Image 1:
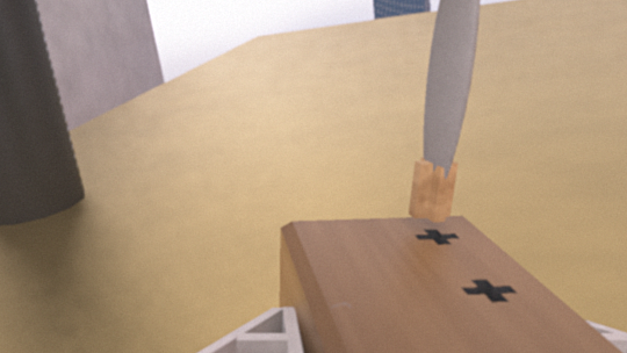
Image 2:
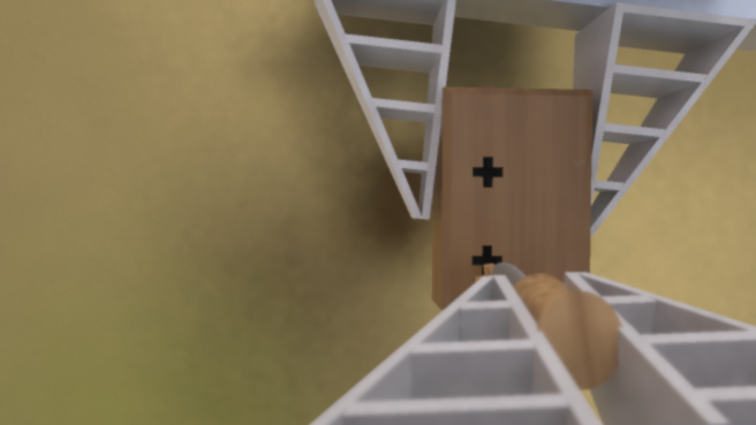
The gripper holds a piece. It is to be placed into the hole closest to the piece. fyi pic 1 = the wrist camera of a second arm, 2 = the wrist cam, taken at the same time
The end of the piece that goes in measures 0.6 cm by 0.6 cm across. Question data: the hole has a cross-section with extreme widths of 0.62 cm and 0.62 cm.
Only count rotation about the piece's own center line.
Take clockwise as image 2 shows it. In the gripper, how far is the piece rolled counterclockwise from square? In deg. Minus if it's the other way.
7

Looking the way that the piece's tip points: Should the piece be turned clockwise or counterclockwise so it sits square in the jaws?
Clockwise
